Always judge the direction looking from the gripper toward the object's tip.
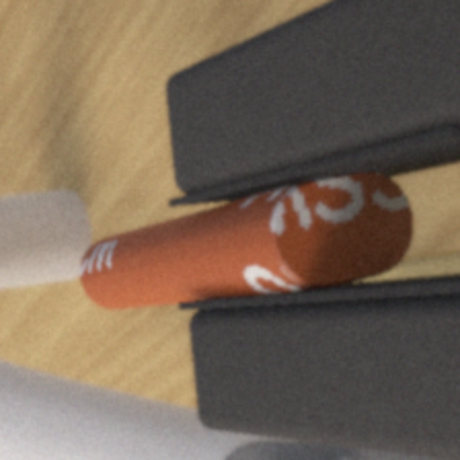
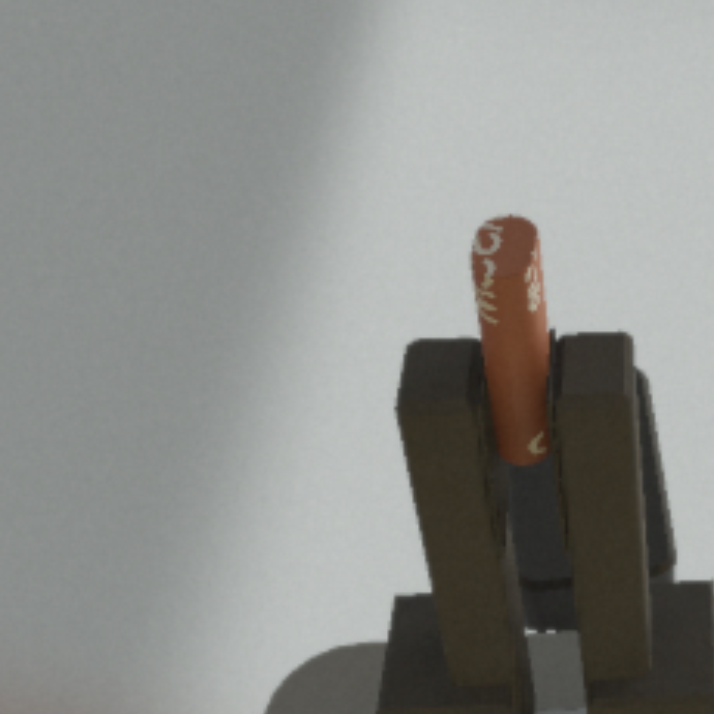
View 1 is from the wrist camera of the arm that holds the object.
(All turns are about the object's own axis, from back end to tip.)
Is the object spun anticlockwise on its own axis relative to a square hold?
Yes
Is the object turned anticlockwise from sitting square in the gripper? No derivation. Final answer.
Yes
